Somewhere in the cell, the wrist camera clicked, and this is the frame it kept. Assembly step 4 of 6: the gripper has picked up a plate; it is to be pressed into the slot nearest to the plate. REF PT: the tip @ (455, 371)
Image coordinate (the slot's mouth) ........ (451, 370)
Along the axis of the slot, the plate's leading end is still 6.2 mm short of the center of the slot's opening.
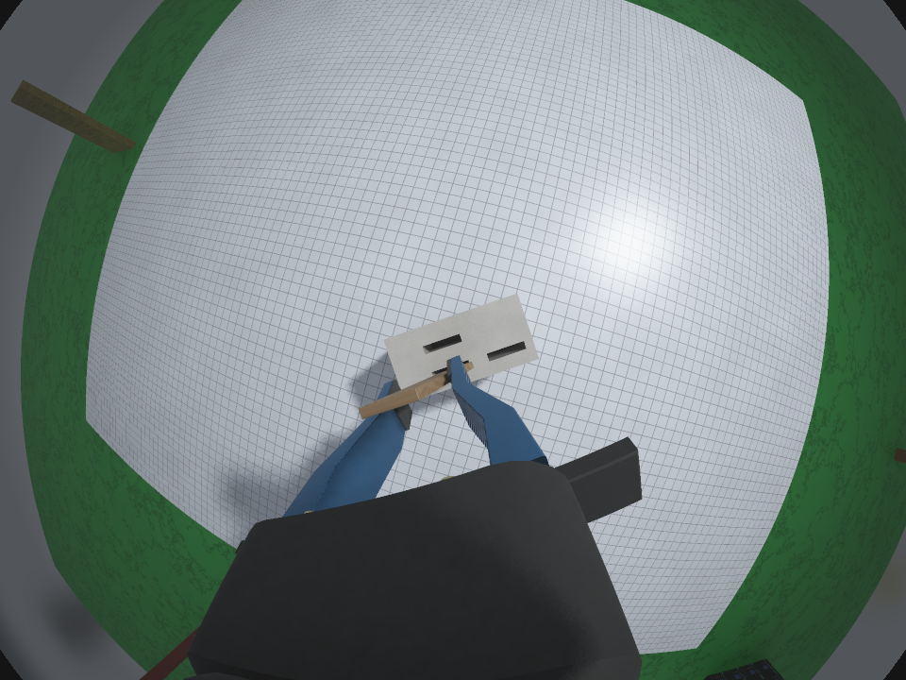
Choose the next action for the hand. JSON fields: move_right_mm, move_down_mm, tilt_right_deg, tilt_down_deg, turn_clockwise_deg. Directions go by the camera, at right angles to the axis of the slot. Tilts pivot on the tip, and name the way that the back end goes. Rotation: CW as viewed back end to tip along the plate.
{"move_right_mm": -2.9, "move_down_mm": 0.3, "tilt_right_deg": 10, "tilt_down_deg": 1, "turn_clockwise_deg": 2}
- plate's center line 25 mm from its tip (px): (443, 376)
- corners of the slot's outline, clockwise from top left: (431, 372), (468, 359), (471, 367), (434, 379)
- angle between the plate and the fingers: 21.6°
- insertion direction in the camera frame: [0.07, -0.05, 1.00]
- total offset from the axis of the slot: 3 mm
